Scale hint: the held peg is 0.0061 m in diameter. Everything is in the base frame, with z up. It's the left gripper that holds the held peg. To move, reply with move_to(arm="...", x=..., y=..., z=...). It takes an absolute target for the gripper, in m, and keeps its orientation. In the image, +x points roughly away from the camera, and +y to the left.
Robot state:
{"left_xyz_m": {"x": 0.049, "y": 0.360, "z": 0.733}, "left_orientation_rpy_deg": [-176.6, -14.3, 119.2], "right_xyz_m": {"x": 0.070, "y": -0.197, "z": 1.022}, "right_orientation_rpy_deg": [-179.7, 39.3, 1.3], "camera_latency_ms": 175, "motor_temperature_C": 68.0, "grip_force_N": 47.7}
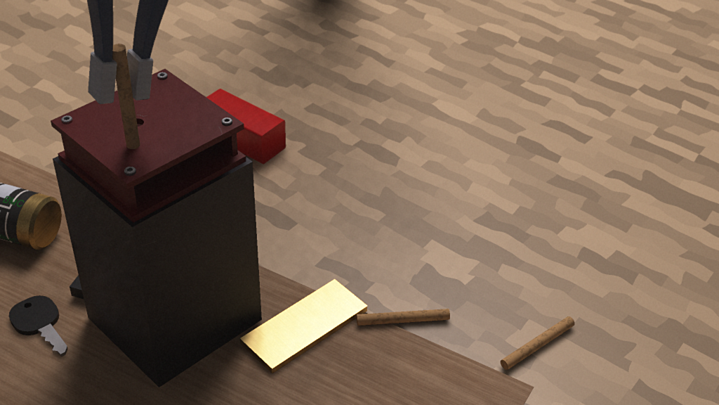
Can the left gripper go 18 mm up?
move_to(arm="left", x=0.049, y=0.360, z=0.751)
